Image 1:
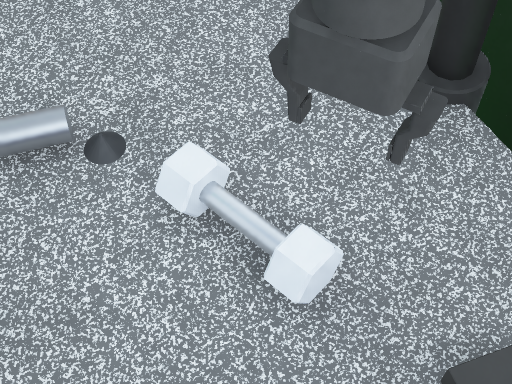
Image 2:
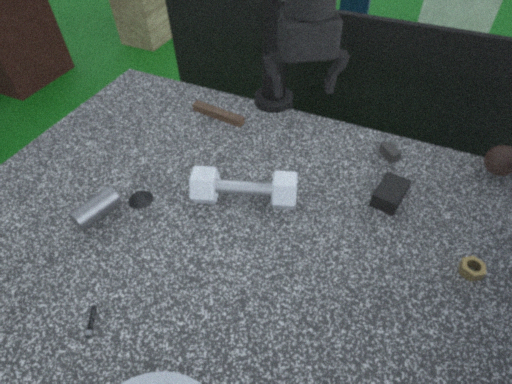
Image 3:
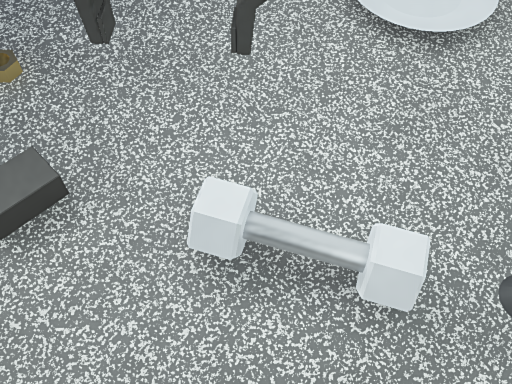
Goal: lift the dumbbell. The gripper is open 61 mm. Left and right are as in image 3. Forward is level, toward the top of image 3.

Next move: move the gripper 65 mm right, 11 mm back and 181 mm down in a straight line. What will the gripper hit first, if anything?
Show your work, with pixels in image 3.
Path of the gripper's tip: (172, 38) to (278, 228)
Height above the table: 220 mm to 39 mm
After 172 mm, a finger hits the dumbbell at (227, 220).
Answer: The dumbbell
